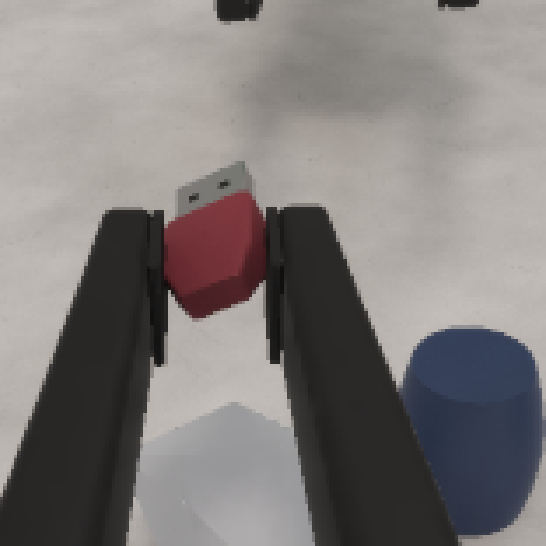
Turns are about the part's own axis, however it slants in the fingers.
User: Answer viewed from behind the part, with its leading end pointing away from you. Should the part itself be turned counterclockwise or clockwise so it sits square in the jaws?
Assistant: clockwise
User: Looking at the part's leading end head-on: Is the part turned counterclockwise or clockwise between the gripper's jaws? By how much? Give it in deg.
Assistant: clockwise, 25.9°
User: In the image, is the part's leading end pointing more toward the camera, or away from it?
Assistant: away
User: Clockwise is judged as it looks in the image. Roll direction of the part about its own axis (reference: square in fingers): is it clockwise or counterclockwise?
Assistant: counterclockwise
